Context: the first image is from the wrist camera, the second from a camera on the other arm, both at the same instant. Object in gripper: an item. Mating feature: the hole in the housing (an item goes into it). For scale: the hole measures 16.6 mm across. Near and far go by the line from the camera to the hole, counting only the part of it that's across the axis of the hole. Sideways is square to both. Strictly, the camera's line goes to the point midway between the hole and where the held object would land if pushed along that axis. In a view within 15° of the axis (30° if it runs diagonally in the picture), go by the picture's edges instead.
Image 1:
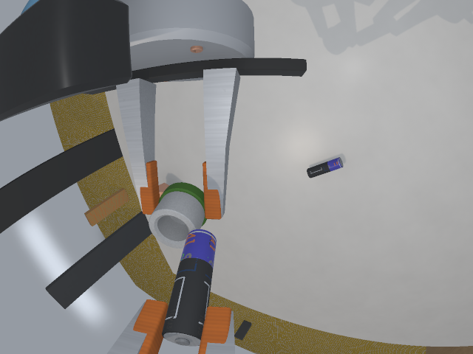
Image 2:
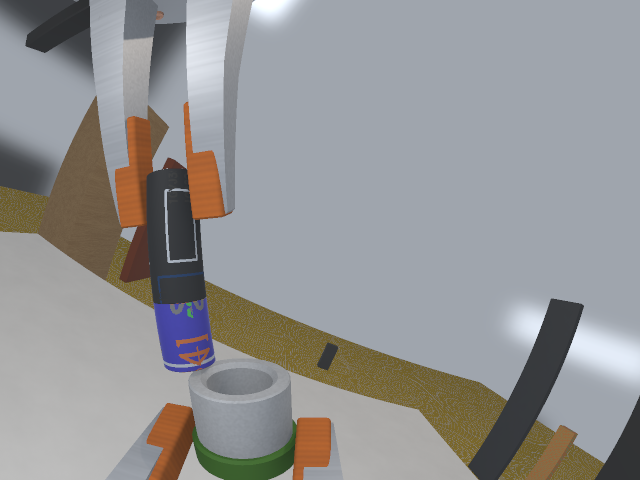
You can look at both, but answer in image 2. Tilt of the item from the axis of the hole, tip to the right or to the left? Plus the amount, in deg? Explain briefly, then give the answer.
Tip at [190, 363]
50 mm back along its center line: [172, 175]
If it were straight, that would be at [185, 172]
The difference has a component of 13.4 px to the left
At about 3.68 px/mm, that's 13.4 / 3.68 = 3.6 mm
Its tail end leans asin(3.6 / 50) = 4° that way, so its tip points to the right
So: Right, 4°
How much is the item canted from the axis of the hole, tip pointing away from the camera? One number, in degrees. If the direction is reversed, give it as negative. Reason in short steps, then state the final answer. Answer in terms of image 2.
If it were straight, the item would be seen about 67° from end-on
It's seen about 71° from end-on
Its tail end leans 71 - 67 = 4° further from the camera, so its tip points nearer to the camera
So: -4
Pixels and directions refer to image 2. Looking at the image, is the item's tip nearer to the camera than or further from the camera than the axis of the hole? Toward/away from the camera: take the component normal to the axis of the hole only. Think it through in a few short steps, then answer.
Image 2: tip at [190, 363], hole at [239, 376]
Image 1: tip at [201, 239], hole at [171, 230]
Let g be the gap along the axis, d the offset away from image 2's camera, and s the offset to the right in image 2
s ≈ -12.4 mm
In image 2 it looks 3.9 mm out along the axis: 0.9 g + 0.43 d + 0.04 s = 3.9
In image 1 it looks 14.4 mm across the axis (right is positive): 0.8 d - 0.6 s = 14.4
Solving: g = 0.7 mm, d = 8.7 mm
So: Further
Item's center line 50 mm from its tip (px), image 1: [182, 340]
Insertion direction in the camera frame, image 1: [0.11, -0.46, 0.88]
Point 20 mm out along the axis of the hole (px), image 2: [234, 298]
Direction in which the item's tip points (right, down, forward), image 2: [0.09, 1.00, -0.03]
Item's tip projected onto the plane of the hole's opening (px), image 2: [190, 365]
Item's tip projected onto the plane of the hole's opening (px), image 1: [201, 238]
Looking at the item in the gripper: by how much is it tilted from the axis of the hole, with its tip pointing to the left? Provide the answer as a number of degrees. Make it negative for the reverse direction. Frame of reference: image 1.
5
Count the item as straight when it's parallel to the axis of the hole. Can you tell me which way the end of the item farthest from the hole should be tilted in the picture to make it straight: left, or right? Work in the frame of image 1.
Left
